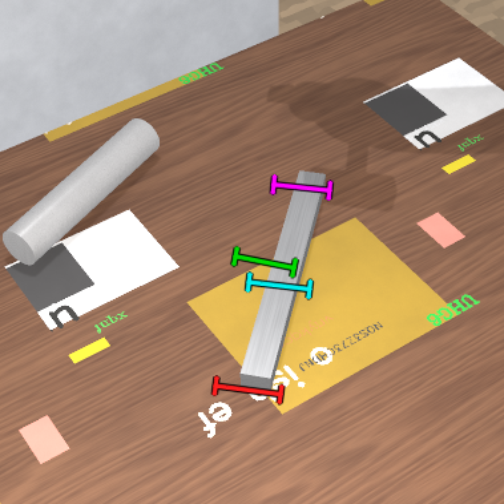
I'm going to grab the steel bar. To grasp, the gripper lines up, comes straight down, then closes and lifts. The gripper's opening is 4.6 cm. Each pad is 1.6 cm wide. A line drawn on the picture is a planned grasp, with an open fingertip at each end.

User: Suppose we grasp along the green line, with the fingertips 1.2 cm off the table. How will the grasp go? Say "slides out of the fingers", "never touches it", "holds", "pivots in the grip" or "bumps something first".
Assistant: bumps something first
